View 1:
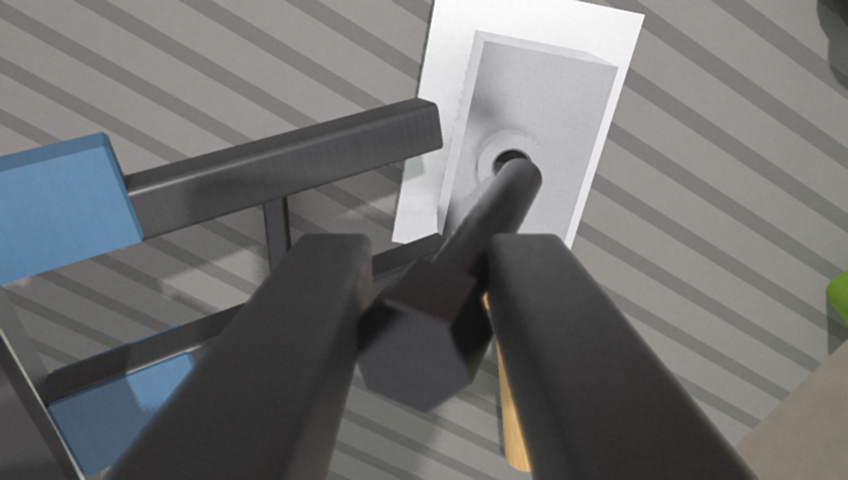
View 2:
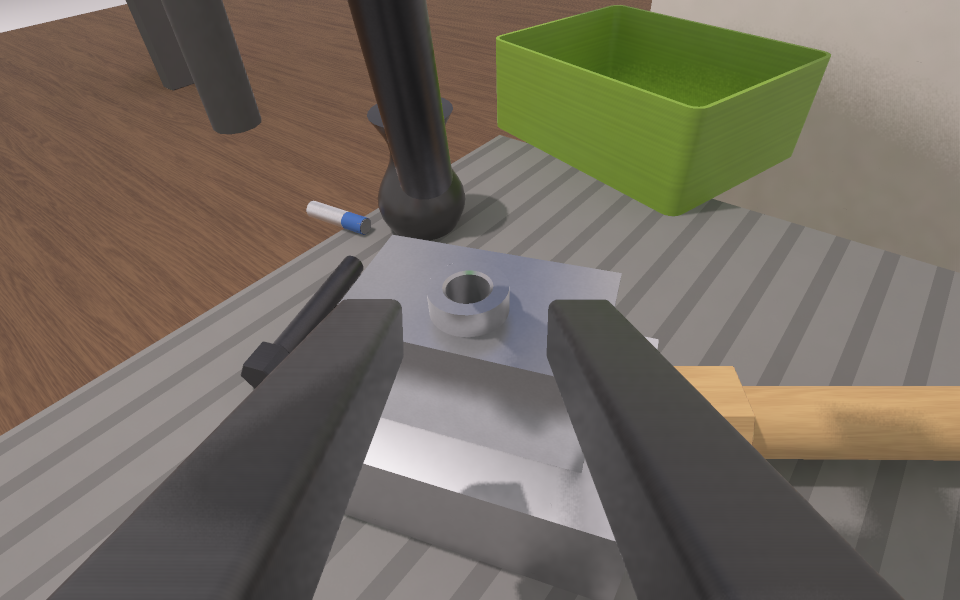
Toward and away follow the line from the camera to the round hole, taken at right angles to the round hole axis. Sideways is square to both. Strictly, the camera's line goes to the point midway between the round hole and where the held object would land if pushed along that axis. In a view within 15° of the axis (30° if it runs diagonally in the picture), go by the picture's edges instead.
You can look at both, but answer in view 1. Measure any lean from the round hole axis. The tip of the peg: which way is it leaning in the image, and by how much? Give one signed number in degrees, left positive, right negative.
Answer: -18°

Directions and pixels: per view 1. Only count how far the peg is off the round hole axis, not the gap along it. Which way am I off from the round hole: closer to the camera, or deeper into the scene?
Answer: Closer to the camera.

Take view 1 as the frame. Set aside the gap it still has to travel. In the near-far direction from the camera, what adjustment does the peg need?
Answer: Move it farther from the camera.

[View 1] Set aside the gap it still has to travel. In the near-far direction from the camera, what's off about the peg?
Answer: It's too near the camera.
